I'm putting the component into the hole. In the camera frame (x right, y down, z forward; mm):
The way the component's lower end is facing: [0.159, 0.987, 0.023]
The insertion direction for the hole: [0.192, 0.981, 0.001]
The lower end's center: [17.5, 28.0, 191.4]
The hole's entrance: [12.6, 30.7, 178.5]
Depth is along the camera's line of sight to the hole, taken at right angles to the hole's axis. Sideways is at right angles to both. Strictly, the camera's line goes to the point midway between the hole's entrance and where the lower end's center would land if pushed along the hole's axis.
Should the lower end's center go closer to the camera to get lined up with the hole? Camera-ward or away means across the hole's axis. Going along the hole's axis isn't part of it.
Yes
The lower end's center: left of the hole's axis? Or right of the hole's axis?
Right
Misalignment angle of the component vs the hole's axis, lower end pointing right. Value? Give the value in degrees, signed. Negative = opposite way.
-2
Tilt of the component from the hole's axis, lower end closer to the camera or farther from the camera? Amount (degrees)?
Farther, 1°
